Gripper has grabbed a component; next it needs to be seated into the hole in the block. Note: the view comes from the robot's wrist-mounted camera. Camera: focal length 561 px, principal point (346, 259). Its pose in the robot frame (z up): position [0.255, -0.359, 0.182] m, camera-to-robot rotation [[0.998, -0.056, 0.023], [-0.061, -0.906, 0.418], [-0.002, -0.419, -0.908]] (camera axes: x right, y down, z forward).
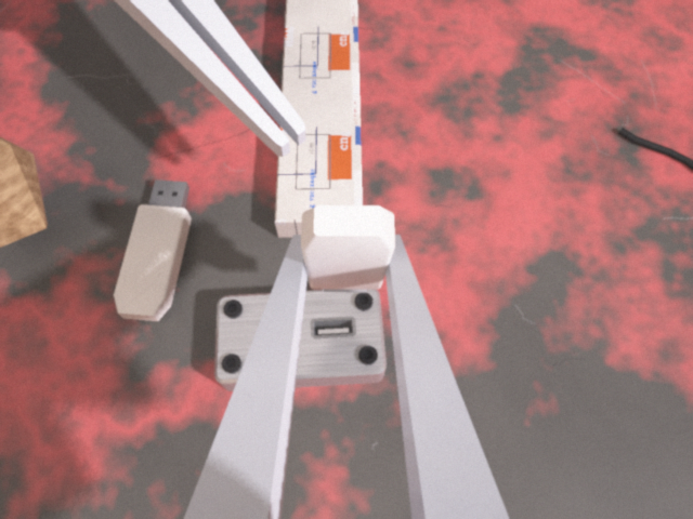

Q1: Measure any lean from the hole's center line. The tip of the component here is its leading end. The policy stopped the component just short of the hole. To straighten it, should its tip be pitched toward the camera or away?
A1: Its tip should be pitched toward the camera.

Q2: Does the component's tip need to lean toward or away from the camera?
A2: It needs to lean toward the camera.

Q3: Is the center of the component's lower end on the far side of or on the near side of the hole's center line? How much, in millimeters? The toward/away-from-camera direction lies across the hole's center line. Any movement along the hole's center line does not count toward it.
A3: far side, 2.8 mm

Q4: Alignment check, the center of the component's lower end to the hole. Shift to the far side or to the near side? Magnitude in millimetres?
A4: near side, 2.8 mm

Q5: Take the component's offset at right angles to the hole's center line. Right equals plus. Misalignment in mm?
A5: 4.0 mm

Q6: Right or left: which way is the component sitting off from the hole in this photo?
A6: right

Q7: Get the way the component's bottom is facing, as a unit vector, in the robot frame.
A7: [-0.01, 0.17, -0.99]

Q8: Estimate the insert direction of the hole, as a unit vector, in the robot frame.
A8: [0.00, 0.00, -1.00]

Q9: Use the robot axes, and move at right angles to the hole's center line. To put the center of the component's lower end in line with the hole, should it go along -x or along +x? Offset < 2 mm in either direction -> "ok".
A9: -x

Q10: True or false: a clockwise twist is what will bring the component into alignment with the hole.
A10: False

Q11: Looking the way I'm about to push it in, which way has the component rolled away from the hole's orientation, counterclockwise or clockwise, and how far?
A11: Clockwise, 3°.
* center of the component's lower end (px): (345, 284)
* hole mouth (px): (333, 327)
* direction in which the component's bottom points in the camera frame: [-0.01, 0.26, 0.97]
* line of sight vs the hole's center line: 18°
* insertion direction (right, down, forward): [0.00, 0.42, 0.91]
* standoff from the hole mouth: 28.6 mm
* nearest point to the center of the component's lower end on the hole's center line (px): (330, 294)
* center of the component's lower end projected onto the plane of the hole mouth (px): (345, 318)
